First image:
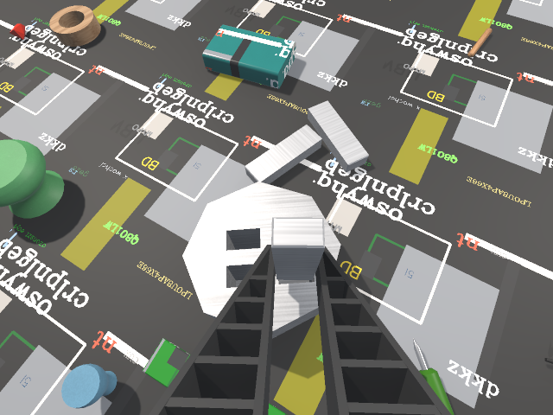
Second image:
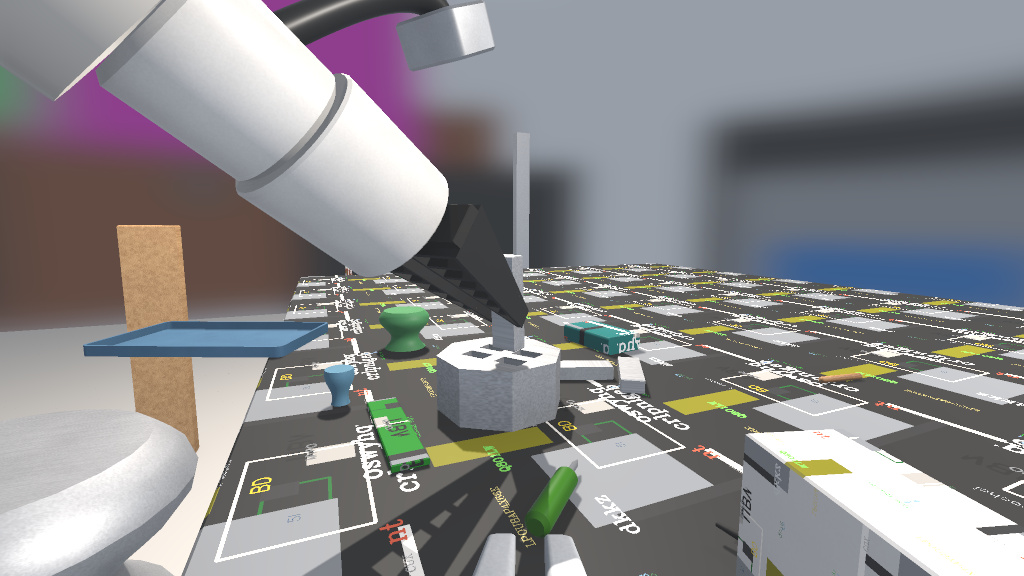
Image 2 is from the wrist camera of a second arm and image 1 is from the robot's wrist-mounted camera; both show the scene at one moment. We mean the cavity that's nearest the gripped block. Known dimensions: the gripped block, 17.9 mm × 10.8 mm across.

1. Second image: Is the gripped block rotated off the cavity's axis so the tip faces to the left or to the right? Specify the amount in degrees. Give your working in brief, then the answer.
Tip at x=508, y=347
50 mm back along its center line: x=506, y=271
If it were straight, that would be at x=508, y=271
The difference has a component of 2.2 px to the left
At about 1.58 px/mm, that's 2.2 / 1.58 = 1.4 mm
Its back end leans asin(1.4 / 50) = 2° that way, so its tip points to the right
=> right, 2°
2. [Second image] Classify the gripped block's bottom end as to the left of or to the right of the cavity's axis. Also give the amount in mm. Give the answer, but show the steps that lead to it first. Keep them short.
Tip at x=508, y=347, cavity at x=510, y=361
Gap along the axis ≈ 9.0 mm
Pushed straight in, it lands at x=508, y=361
Its miss has a component of 1.9 px to the left
Scale that way ≈ 1.54 px/mm
Offset = 1.9 / 1.54 = 1.2 mm
=> left, 1.2 mm
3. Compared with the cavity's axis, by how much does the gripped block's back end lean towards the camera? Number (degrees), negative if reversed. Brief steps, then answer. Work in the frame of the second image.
If it were straight, the gripped block would be seen about 74° from end-on
It's seen about 72° from end-on
Its back end leans 74 - 72 = 2° nearer to the camera, so its tip points further from the camera
=> +2
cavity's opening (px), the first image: x=295, y=271
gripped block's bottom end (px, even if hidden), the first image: x=294, y=269
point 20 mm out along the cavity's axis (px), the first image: x=296, y=261
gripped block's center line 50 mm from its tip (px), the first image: x=297, y=240
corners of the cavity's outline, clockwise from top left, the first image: x=277, y=262, x=312, y=259, x=314, y=281, x=278, y=284
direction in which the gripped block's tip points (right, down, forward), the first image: [0.03, 0.39, 0.92]
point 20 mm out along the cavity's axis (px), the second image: x=510, y=331
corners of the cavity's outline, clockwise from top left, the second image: x=493, y=361, x=503, y=356, x=527, y=361, x=517, y=366
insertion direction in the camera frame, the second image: [0.00, 0.99, 0.12]
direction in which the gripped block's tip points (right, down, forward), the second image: [0.02, 0.99, 0.16]
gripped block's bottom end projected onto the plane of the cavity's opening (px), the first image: x=294, y=274
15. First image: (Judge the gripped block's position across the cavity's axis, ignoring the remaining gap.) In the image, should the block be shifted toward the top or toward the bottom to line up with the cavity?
Toward the top
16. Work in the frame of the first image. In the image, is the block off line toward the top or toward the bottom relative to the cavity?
Toward the bottom
